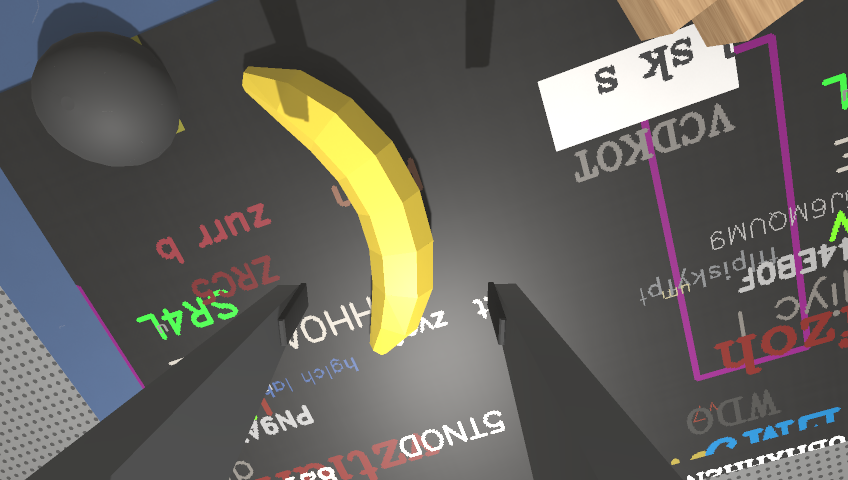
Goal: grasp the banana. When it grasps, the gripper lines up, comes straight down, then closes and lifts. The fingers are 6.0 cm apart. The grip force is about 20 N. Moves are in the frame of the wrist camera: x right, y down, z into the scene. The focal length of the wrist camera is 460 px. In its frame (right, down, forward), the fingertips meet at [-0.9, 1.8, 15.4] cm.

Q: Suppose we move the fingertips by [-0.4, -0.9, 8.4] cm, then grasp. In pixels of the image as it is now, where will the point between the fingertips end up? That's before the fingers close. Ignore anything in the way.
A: [399, 256]

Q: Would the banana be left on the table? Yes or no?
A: No

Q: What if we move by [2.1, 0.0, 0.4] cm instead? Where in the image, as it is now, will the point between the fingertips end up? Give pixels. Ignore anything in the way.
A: [460, 292]

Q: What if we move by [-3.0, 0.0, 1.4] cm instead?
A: [318, 289]

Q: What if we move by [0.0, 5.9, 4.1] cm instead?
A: [403, 421]

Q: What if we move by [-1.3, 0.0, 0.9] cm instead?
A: [362, 291]
